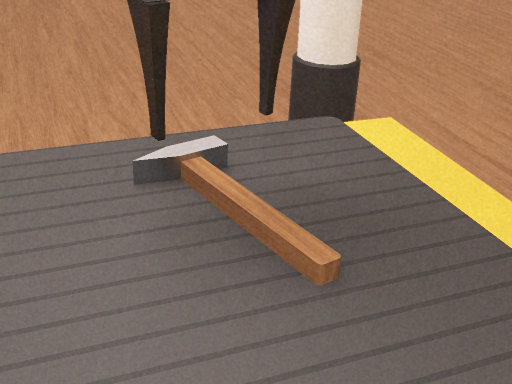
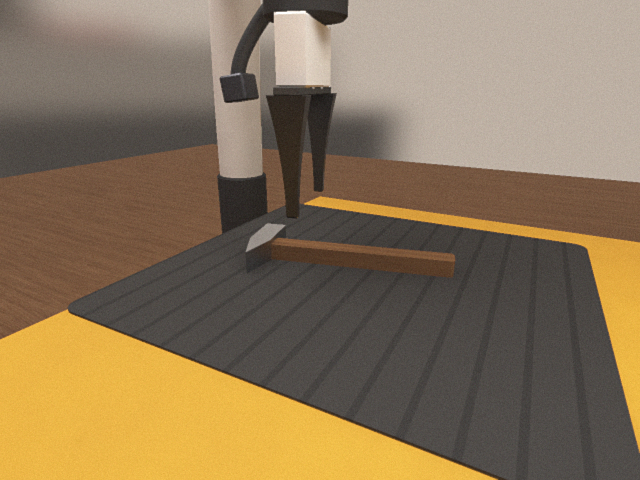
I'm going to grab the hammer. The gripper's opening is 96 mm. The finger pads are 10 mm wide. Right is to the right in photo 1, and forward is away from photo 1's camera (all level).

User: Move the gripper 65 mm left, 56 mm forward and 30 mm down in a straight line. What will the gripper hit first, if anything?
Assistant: Nothing
